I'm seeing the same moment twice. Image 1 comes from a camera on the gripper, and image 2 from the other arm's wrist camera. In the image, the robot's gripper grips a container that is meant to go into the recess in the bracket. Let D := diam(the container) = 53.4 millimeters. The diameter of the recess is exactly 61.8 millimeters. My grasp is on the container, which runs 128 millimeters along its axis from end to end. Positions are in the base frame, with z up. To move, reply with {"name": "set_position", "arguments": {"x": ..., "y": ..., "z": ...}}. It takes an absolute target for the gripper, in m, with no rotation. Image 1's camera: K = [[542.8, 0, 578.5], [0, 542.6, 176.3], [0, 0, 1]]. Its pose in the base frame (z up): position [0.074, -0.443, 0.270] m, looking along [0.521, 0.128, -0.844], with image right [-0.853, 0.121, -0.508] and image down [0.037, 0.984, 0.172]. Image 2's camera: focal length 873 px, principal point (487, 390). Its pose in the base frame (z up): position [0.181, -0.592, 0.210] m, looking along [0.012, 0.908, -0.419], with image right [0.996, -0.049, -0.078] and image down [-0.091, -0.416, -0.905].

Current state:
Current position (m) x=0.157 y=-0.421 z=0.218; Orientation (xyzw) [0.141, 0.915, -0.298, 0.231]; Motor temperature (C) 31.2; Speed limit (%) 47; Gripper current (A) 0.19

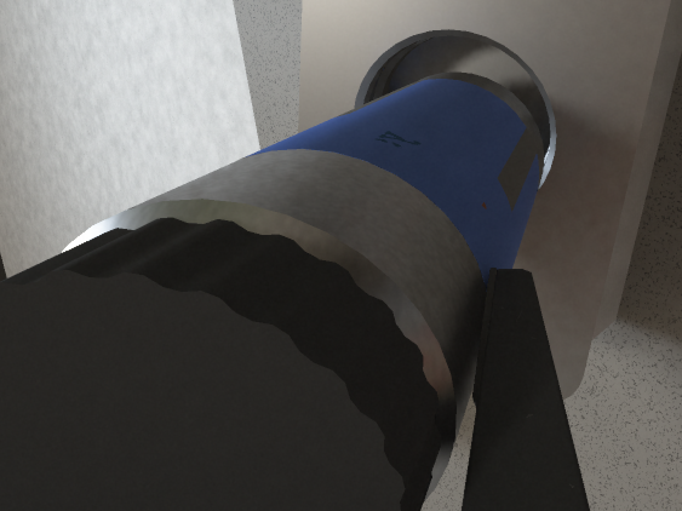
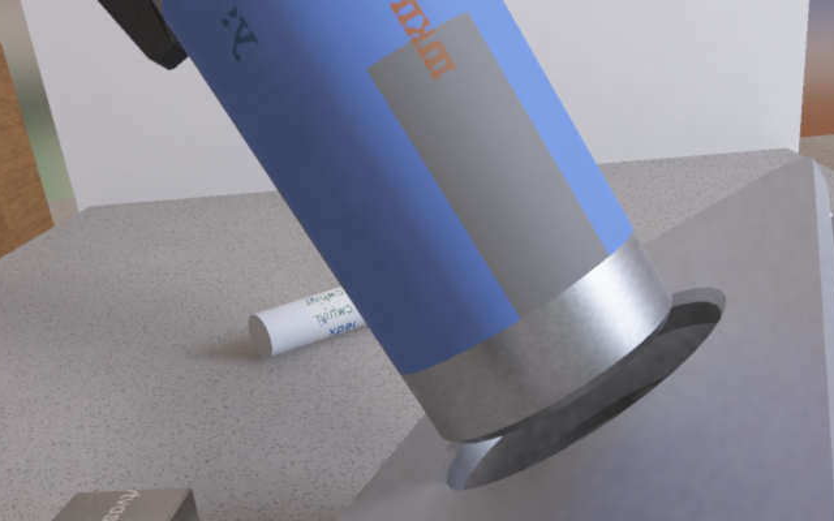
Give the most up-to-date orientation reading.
[0.141, 0.915, -0.298, 0.231]

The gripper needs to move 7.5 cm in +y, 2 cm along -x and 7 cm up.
{"name": "set_position", "arguments": {"x": 0.137, "y": -0.346, "z": 0.288}}

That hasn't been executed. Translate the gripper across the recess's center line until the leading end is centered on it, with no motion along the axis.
{"name": "set_position", "arguments": {"x": 0.158, "y": -0.427, "z": 0.220}}
